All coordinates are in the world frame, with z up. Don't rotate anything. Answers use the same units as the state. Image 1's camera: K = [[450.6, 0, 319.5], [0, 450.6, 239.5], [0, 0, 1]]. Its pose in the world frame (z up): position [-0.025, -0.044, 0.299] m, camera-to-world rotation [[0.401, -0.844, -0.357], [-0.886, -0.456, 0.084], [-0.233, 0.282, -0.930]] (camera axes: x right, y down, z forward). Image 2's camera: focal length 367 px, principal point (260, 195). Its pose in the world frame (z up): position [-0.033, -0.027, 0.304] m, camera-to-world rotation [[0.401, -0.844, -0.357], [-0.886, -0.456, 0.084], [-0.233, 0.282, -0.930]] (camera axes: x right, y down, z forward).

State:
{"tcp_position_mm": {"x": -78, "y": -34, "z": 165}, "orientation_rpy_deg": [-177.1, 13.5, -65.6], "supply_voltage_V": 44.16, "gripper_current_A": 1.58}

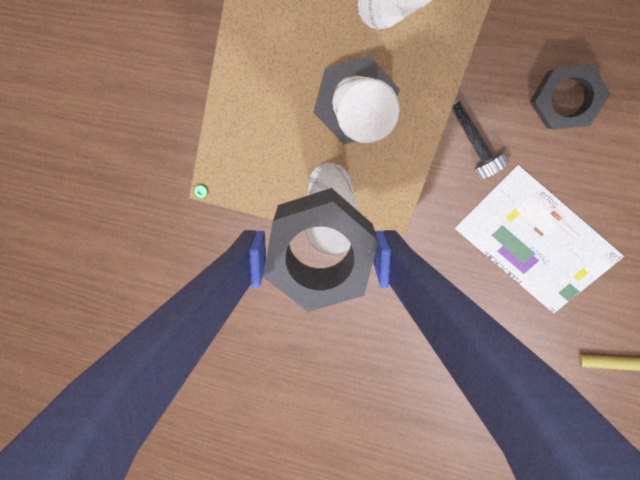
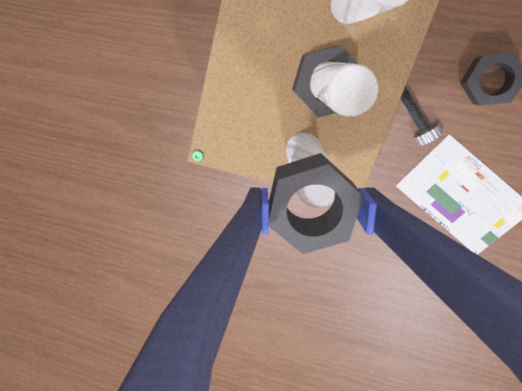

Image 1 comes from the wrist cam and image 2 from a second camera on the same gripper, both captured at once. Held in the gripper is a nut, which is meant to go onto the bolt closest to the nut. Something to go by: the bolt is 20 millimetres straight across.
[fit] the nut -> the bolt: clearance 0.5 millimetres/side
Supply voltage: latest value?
44.16 V
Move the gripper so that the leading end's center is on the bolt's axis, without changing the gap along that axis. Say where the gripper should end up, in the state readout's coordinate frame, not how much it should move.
{"x": -73, "y": -37, "z": 164}
